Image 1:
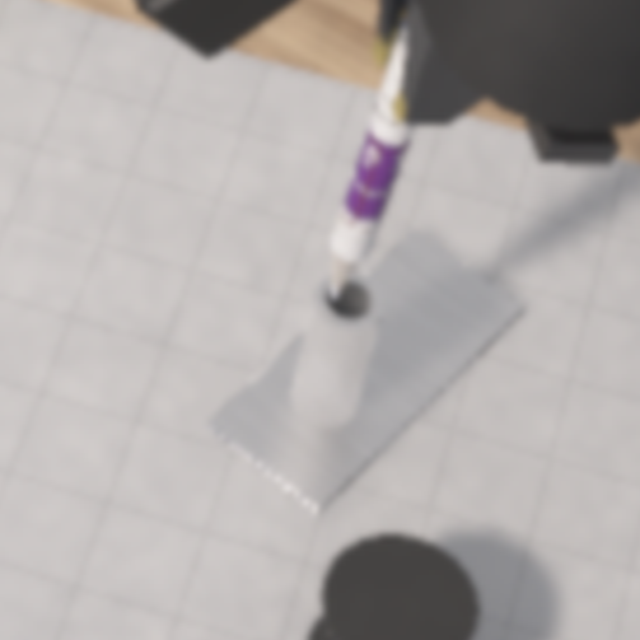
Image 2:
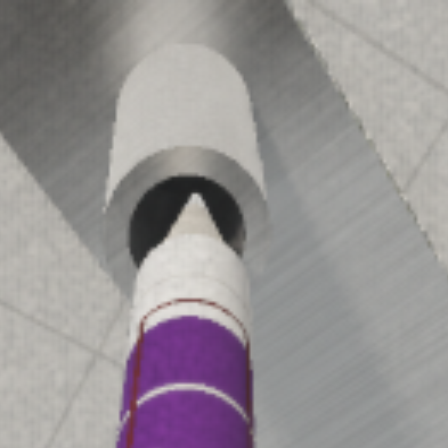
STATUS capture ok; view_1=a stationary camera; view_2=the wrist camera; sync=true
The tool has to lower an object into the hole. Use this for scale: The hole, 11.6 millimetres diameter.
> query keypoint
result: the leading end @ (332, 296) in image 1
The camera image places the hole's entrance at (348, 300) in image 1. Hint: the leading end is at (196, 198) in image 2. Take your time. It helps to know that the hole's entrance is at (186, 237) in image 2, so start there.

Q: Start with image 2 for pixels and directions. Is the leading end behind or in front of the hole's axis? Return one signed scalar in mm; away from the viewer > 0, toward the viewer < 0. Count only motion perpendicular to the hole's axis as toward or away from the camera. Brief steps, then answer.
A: Image 2: leading end at (196, 198), hole at (186, 237)
Image 1: leading end at (332, 296), hole at (348, 300)
Let g be the gap along the axis, d the offset away from image 2's camera, and s the offset to the right in image 2
s ≈ 1.0 mm
In image 2 it looks -3.4 mm out along the axis: 0.31 g + 0.95 d - 0.01 s = -3.4
In image 1 it looks -0.1 mm out along the axis: 0.61 g + 0.38 d + 0.7 s = -0.1
Solving: g = 1.1 mm, d = -3.9 mm
=> -3.9
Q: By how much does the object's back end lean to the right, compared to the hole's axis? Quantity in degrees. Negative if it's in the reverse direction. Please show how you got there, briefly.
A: Leading end at (196, 198)
30 mm back along its center line: (190, 341)
If it were straight, that would be at (201, 320)
The difference has a component of 12.1 px to the left
At about 12.7 px/mm, that's 12.1 / 12.7 = 1.0 mm
Its back end leans asin(1.0 / 30) = 2° that way, so its leading end points to the right
=> -2
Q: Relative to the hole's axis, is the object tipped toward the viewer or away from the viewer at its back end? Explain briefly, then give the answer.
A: If it were straight, the object would be seen about 17° from end-on
It's seen about 20° from end-on
Its back end leans 20 - 17 = 3° away from the viewer, so its leading end points toward the viewer
=> Away
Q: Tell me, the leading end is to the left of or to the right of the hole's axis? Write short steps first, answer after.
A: Leading end at (196, 198), hole at (186, 237)
Gap along the axis ≈ 1.2 mm
Pushed straight in, it lands at (196, 195)
Its miss has a component of 10.7 px to the right
Scale that way ≈ 10.27 px/mm
Offset = 10.7 / 10.27 = 1.0 mm
=> Right
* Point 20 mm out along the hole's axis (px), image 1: (361, 249)
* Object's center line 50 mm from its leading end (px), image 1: (378, 167)
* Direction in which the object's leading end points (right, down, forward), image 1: [-0.11, 0.58, 0.81]
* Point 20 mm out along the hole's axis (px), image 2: (188, 315)
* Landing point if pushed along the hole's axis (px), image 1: (332, 299)
